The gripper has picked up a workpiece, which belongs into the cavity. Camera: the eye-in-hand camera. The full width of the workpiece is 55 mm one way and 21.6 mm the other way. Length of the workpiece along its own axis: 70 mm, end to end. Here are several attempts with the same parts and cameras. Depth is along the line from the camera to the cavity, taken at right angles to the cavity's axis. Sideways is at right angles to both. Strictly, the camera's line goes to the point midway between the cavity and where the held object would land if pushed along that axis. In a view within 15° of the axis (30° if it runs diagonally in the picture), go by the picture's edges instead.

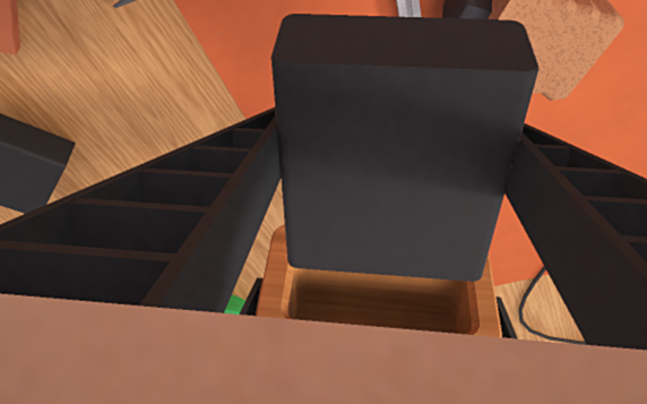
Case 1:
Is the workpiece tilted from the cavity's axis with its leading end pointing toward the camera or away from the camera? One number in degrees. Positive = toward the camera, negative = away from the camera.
0
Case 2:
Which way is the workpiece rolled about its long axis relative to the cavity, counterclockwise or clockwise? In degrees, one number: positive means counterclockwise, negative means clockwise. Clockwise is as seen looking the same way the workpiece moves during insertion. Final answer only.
0
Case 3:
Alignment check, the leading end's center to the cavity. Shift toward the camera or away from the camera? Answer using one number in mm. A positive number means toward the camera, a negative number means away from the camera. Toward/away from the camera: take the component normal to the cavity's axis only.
0.8
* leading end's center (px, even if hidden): (383, 245)
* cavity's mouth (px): (379, 291)
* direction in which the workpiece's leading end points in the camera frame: [0.03, 0.77, 0.64]
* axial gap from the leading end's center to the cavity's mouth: 22.2 mm

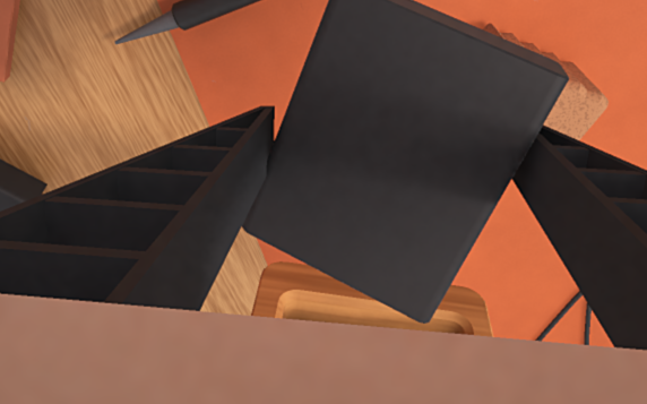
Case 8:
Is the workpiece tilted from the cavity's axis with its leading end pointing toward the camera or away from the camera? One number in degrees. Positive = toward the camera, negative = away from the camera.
10
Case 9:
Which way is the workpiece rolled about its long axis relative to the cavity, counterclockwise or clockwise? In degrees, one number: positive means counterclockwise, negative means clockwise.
-13
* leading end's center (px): (340, 257)
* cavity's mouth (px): (374, 334)
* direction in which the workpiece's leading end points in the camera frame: [-0.35, 0.86, 0.36]
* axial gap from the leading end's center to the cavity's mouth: 28.4 mm

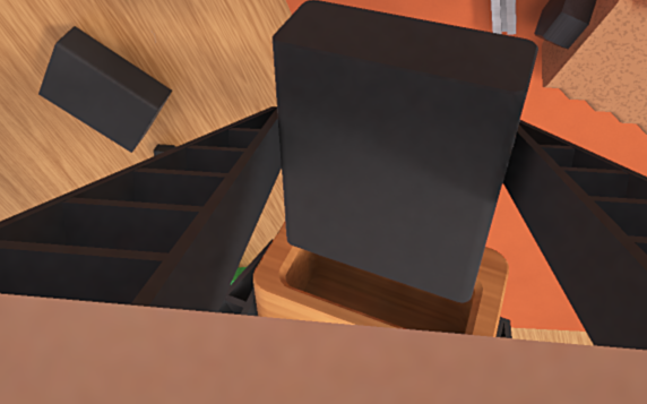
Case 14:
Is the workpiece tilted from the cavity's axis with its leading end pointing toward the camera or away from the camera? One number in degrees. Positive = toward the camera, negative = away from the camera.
0
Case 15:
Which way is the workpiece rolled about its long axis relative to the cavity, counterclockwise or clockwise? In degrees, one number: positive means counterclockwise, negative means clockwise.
0
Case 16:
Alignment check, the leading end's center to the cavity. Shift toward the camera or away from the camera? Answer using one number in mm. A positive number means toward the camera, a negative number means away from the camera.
0.6
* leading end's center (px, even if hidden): (382, 245)
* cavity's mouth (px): (379, 279)
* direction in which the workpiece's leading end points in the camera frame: [0.02, 0.77, 0.64]
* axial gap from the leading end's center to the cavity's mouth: 16.2 mm

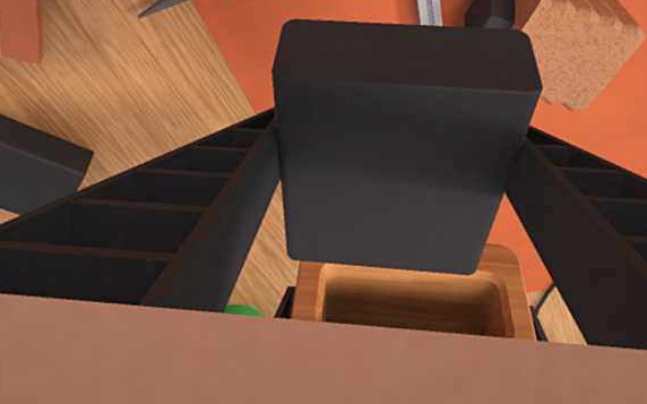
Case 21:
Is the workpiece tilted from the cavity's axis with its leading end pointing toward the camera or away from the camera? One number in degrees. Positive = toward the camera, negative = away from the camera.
-7
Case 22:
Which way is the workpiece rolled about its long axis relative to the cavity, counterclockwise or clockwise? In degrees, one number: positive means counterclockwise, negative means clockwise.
0
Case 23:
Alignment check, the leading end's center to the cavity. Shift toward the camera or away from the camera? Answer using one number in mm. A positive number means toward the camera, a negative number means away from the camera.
2.9
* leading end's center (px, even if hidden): (380, 237)
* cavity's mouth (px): (412, 300)
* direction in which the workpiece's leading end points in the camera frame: [0.02, 0.70, 0.72]
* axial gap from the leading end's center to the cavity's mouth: 24.4 mm

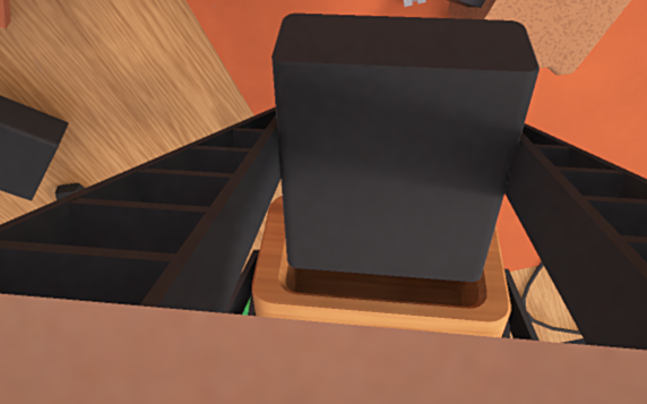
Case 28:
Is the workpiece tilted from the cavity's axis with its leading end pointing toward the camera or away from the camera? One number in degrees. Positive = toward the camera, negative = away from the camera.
0
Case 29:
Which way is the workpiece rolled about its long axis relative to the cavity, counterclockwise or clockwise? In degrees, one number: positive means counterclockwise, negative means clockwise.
0
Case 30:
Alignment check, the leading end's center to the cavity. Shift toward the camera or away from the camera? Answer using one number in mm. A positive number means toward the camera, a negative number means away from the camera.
0.0
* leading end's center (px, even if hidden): (382, 245)
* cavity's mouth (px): (381, 262)
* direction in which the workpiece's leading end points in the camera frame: [0.02, 0.77, 0.64]
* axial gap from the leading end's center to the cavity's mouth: 8.0 mm

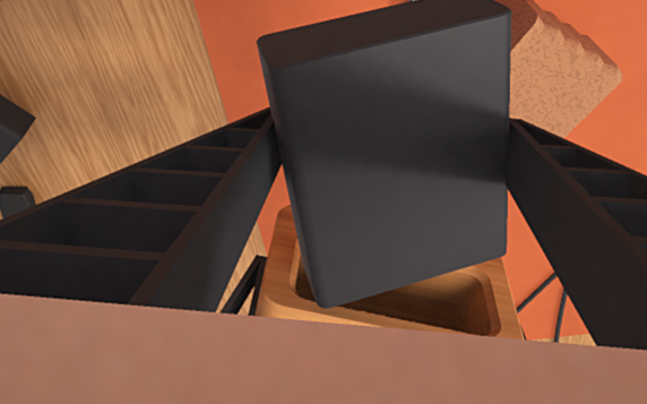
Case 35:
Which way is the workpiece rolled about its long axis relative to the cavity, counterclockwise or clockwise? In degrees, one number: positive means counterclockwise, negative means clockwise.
19
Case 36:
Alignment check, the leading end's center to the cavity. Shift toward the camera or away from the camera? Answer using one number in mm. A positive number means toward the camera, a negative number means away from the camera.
0.1
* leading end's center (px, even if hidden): (402, 257)
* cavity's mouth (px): (394, 281)
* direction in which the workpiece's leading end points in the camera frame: [0.15, 0.86, 0.49]
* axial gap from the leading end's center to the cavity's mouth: 9.5 mm

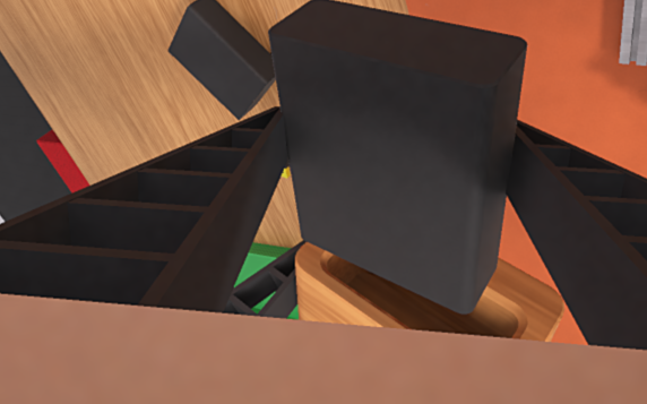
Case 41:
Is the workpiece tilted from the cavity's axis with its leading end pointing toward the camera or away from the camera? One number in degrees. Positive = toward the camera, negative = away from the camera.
2
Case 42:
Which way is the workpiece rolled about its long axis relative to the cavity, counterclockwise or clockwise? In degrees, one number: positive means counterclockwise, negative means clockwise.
6
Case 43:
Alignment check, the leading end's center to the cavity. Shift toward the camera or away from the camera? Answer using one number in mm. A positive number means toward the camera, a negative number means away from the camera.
1.9
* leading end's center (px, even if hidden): (394, 249)
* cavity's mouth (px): (418, 288)
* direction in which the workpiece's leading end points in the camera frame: [0.10, 0.80, 0.59]
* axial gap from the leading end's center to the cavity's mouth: 13.6 mm

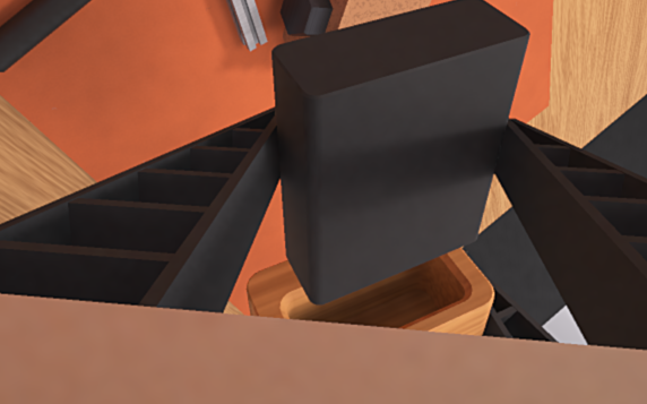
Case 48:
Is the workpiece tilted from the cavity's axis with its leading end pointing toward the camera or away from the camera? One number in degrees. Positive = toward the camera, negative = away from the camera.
0
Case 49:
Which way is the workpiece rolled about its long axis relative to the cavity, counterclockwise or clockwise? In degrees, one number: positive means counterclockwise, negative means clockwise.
0
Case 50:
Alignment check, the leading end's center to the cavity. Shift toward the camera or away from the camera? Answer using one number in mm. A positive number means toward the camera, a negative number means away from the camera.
-0.4
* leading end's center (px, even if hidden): (382, 245)
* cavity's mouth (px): (376, 296)
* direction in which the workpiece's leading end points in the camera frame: [0.02, 0.77, 0.64]
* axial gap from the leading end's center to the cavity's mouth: 26.7 mm
